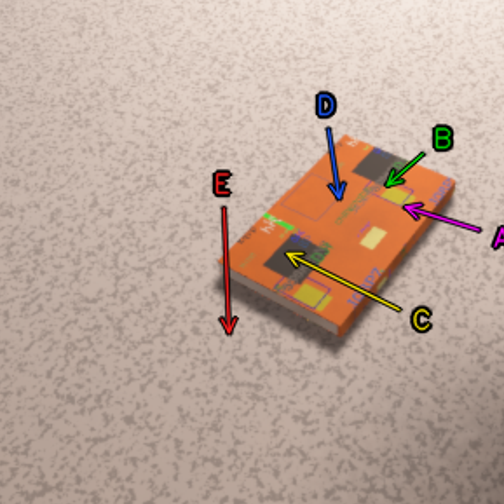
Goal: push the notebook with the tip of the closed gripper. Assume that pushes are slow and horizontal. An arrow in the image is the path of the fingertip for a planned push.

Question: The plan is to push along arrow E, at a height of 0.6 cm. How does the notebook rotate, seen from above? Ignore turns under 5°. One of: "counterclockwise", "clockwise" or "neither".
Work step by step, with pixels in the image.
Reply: The push goes from (224, 207) to (229, 332).
In the image, it goes mostly down.
The center of mass is at (343, 224).
The push's line passes left of the center of mass.
Pushing down, left of the center of mass, turns it counterclockwise.
Answer: counterclockwise
